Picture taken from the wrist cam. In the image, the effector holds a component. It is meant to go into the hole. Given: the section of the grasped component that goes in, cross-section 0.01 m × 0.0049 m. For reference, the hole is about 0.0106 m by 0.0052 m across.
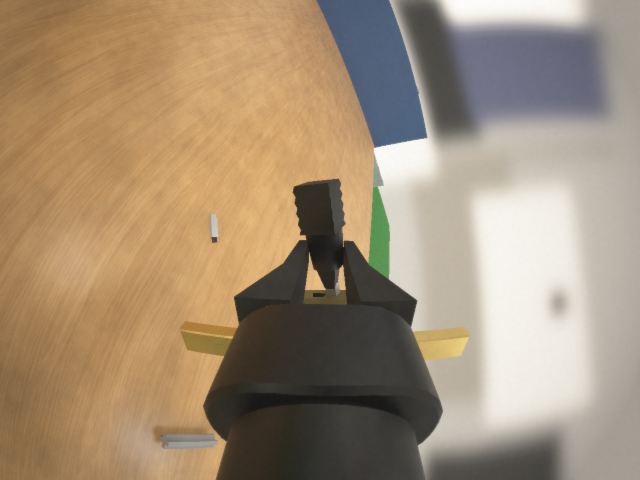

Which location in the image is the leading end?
[332, 294]
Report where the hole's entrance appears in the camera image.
[318, 295]
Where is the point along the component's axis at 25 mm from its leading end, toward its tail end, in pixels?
[327, 261]
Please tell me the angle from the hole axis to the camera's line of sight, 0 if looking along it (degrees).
60°
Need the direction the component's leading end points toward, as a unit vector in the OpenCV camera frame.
[0.13, 0.94, 0.31]
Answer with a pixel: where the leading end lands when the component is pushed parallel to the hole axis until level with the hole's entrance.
[332, 295]
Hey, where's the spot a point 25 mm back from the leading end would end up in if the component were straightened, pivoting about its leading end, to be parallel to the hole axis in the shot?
[327, 261]
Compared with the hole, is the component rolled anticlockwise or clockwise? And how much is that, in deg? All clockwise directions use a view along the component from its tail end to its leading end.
Unclear from this view: somewhere between 11° clockwise and 22° anticlockwise. A closer look or another angle would help.
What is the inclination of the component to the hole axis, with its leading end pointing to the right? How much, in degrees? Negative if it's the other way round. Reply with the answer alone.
0
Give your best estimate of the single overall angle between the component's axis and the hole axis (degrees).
0°
